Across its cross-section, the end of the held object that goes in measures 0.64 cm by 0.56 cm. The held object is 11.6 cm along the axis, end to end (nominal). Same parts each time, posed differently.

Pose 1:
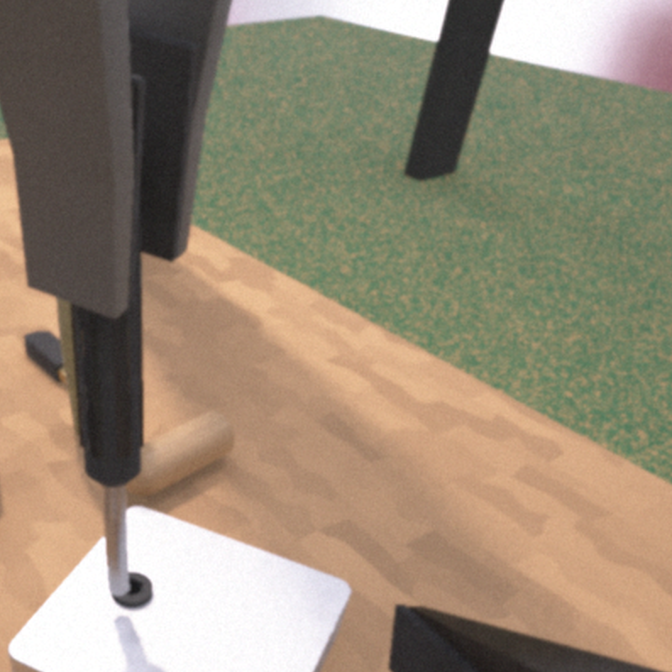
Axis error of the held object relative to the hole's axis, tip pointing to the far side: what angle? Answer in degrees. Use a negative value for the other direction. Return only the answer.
-8
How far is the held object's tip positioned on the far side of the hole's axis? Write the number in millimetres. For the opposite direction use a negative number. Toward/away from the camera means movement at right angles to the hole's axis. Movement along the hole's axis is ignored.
-7
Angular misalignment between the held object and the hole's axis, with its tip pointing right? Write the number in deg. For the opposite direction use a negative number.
2
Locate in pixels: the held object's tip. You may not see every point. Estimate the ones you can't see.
[118, 590]
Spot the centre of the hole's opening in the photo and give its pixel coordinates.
[131, 586]

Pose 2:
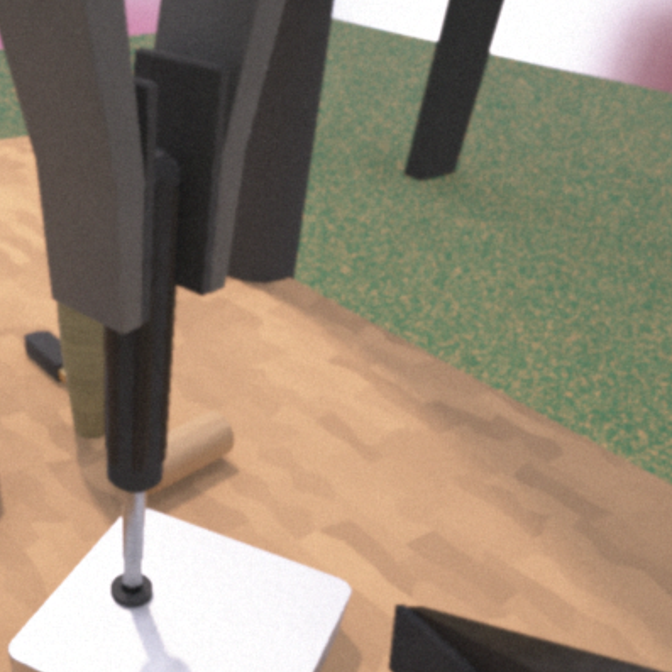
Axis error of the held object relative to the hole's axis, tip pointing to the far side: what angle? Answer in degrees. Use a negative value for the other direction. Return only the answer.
0
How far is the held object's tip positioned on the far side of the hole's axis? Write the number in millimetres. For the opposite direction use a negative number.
0
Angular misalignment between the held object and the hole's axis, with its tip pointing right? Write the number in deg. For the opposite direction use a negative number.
0
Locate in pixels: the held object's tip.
[132, 580]
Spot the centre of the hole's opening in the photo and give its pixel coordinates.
[131, 586]

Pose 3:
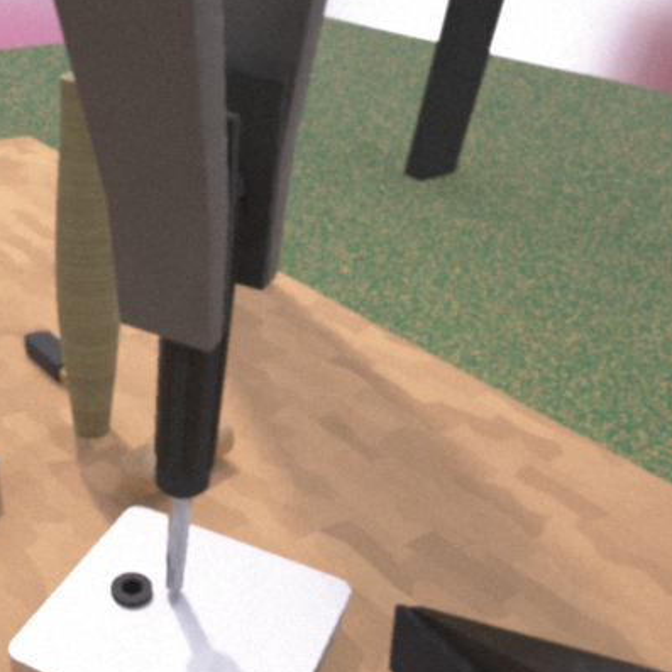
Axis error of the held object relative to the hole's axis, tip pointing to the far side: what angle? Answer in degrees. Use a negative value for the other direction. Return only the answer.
0
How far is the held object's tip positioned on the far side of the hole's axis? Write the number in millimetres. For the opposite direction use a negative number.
1
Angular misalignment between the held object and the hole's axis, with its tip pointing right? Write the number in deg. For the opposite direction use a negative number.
0
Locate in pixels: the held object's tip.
[173, 585]
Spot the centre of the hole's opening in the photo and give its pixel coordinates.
[131, 586]

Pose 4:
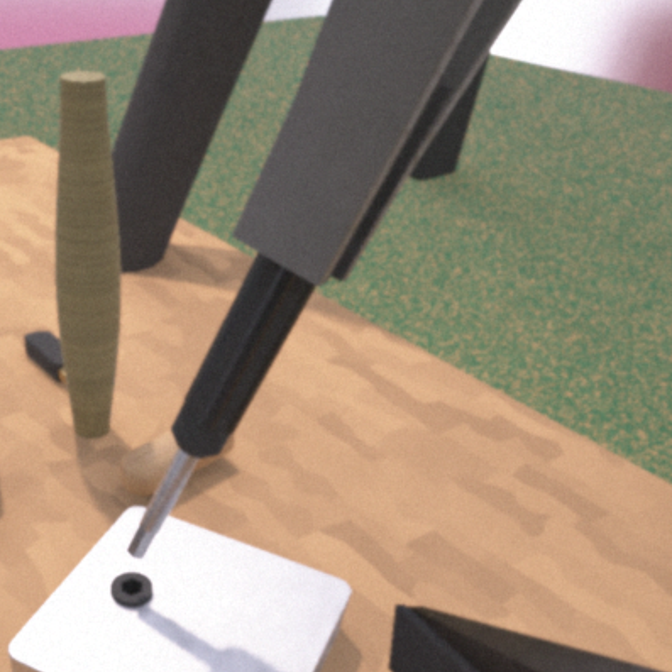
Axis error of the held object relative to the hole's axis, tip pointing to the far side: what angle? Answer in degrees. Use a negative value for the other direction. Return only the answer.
-9
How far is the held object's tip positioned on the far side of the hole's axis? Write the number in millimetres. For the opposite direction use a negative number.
1
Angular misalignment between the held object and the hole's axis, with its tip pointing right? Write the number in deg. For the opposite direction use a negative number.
-23
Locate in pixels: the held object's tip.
[135, 553]
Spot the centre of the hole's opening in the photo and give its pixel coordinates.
[131, 586]

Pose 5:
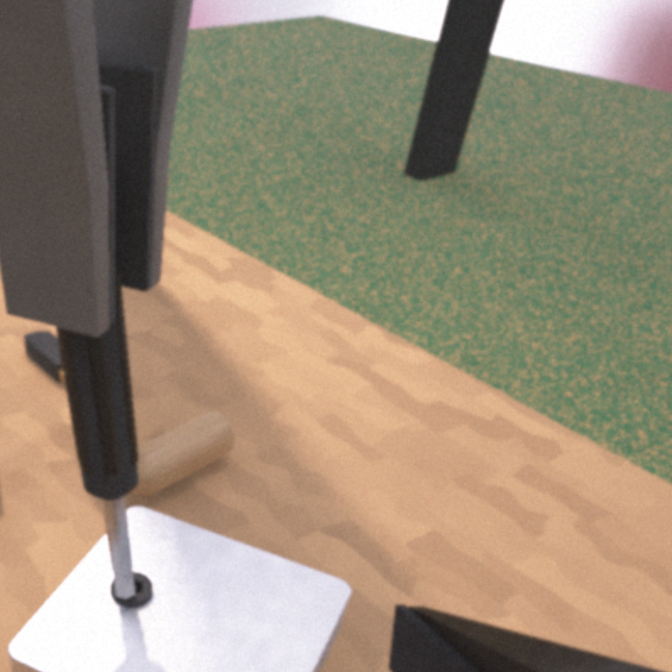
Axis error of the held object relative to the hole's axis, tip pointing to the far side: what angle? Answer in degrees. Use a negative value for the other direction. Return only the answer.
-3
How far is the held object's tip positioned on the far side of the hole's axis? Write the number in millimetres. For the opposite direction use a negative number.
-4
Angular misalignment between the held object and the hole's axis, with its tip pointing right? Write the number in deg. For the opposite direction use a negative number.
6
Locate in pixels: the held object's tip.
[125, 592]
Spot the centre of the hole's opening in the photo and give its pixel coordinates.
[131, 586]

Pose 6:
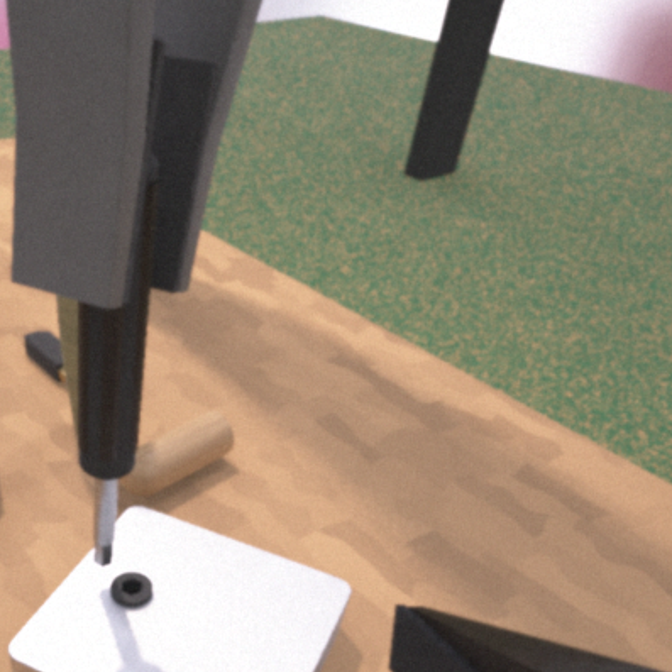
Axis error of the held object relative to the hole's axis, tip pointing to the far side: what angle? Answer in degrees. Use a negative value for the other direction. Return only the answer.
6
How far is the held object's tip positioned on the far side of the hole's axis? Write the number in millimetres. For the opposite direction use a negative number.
5
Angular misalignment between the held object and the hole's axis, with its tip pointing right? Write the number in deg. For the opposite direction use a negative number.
-2
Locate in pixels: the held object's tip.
[103, 560]
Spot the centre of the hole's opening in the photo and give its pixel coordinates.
[131, 586]

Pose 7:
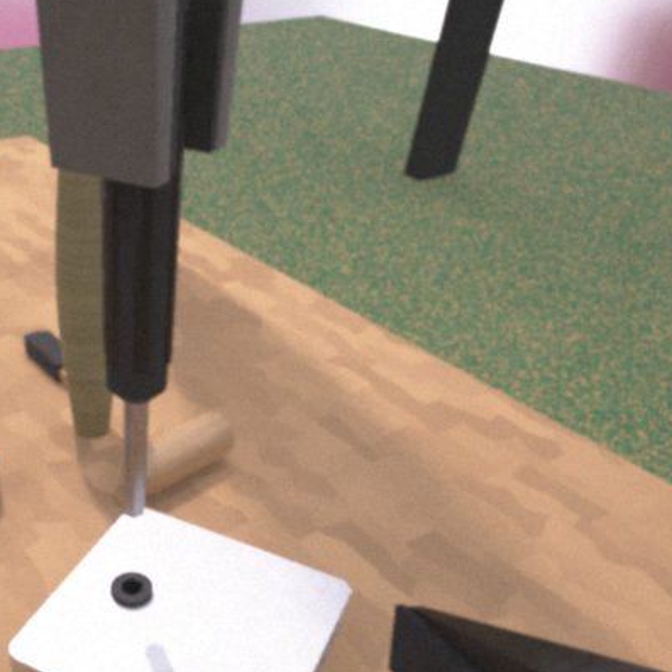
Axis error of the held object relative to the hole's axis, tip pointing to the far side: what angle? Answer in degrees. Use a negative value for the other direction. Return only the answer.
0
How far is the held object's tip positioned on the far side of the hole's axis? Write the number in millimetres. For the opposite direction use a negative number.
0
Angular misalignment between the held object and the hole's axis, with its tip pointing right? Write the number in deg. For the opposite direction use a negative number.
0
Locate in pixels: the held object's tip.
[133, 512]
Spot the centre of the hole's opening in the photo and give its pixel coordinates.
[131, 586]

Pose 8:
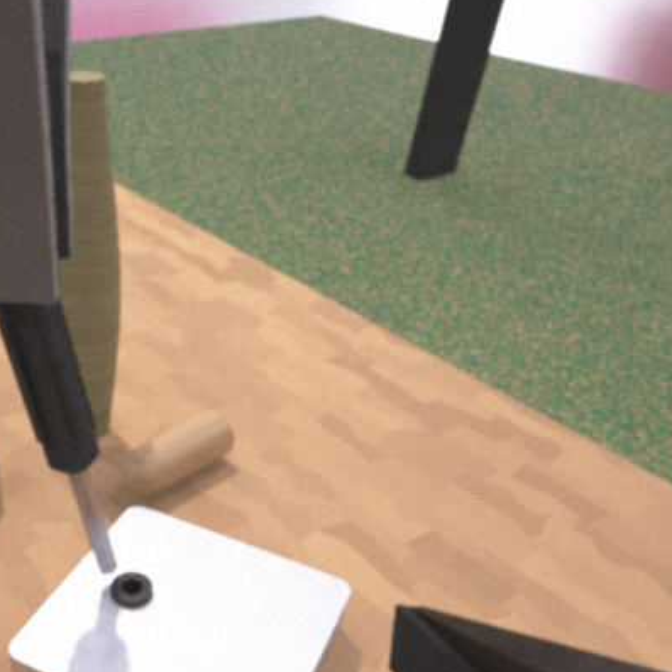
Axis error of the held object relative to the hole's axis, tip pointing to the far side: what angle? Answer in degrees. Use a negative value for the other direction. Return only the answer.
-7
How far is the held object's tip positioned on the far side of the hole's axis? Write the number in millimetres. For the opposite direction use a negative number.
4
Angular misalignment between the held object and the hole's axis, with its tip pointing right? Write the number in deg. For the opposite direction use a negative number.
14
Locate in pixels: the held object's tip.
[108, 569]
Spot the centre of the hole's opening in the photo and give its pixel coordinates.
[131, 586]
